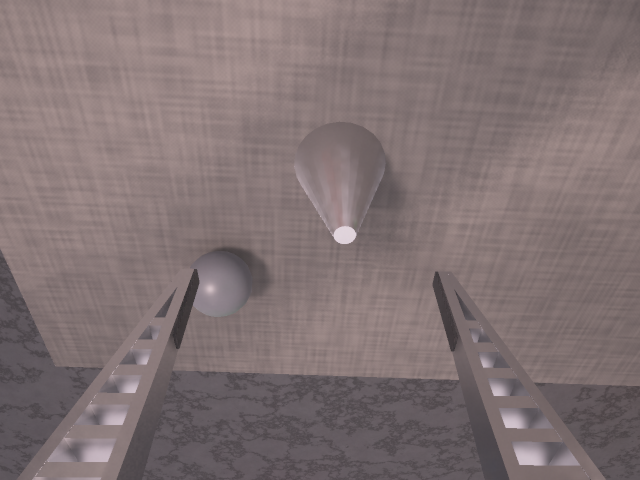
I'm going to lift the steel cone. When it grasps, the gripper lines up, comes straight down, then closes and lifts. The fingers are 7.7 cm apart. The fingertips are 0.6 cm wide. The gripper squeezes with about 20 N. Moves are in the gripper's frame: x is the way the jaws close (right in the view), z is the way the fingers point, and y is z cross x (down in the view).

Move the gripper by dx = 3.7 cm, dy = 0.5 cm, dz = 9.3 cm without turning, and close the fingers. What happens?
A finger hits the steel cone on the way in.
